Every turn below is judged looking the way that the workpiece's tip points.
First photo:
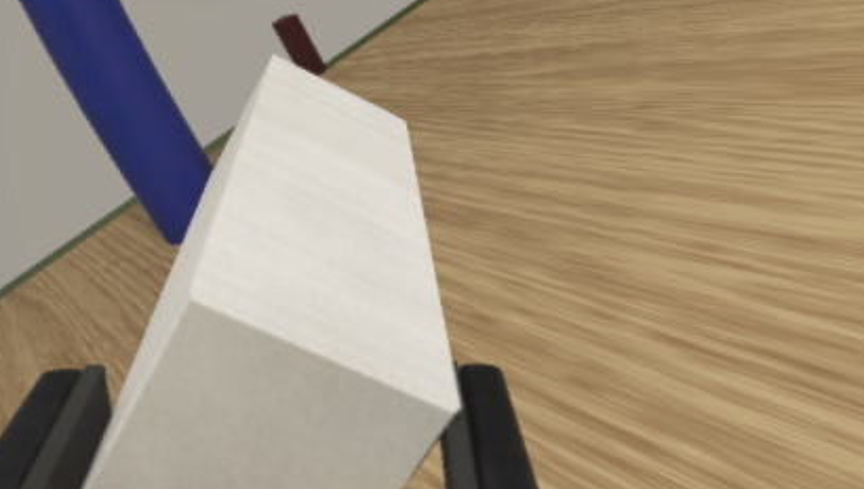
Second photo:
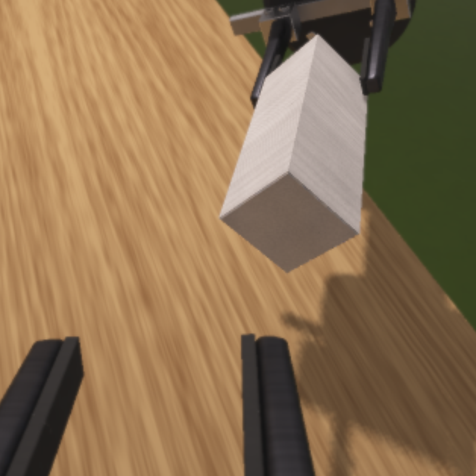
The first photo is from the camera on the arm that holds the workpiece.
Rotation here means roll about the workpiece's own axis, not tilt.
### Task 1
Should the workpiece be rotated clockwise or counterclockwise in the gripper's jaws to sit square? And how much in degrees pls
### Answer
Counterclockwise, 29.3 degrees
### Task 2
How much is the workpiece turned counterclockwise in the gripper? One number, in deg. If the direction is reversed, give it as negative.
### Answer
-29.3
